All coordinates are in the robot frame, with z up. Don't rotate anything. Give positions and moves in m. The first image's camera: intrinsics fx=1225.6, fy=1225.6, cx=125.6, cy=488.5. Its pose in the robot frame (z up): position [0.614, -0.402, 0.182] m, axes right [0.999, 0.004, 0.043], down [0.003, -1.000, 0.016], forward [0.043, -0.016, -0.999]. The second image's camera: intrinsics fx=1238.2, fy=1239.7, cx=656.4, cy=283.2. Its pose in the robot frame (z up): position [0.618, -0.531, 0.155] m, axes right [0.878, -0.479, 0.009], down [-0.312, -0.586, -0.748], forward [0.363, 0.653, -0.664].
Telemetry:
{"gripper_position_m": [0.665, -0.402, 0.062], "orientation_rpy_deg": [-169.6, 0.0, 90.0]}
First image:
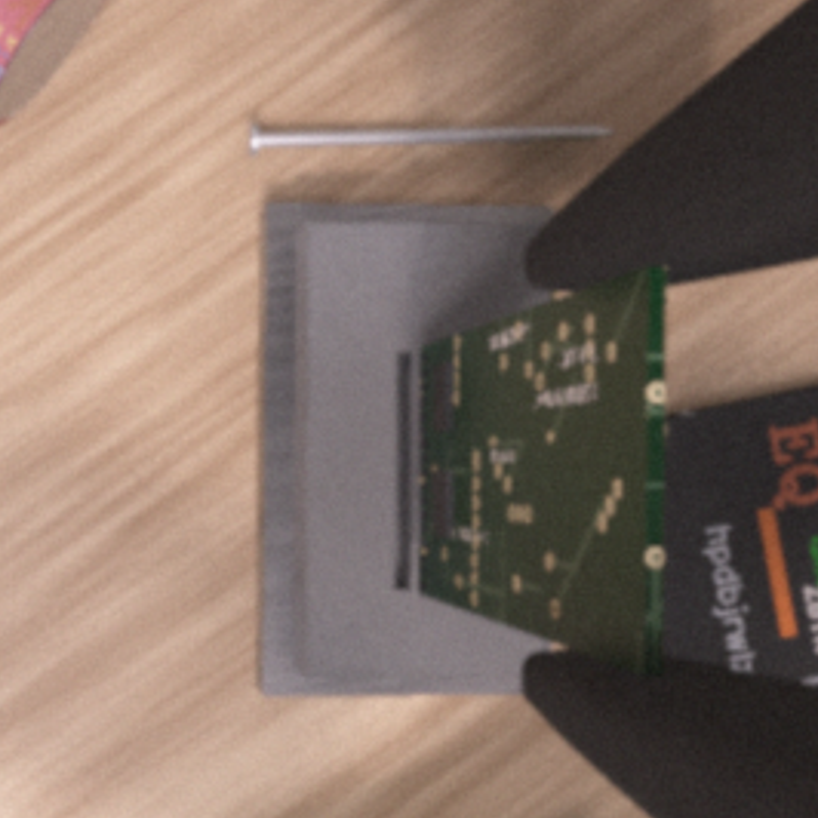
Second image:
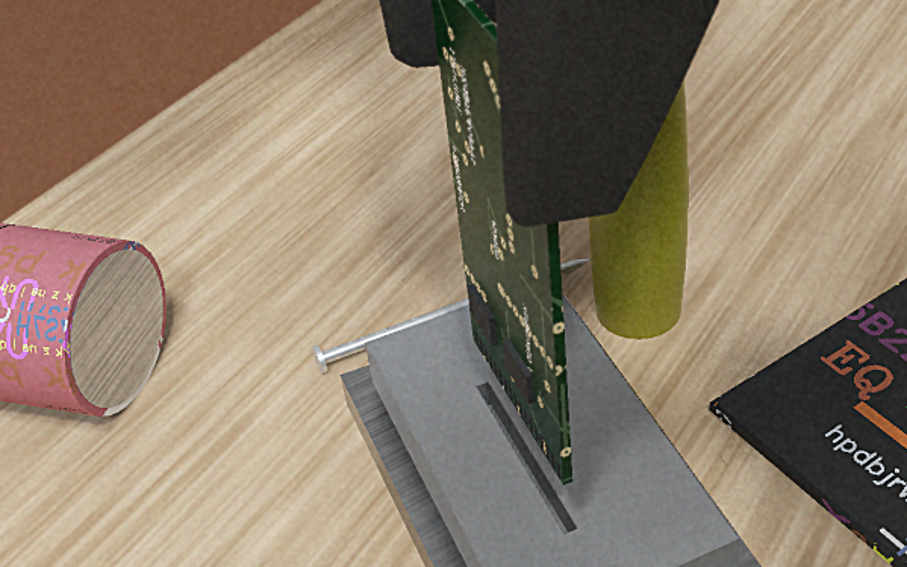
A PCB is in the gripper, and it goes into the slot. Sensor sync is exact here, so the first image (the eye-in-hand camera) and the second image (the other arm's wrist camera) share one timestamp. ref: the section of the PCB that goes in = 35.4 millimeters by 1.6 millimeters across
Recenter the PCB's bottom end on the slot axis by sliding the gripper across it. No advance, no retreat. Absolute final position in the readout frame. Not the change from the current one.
[0.665, -0.402, 0.062]
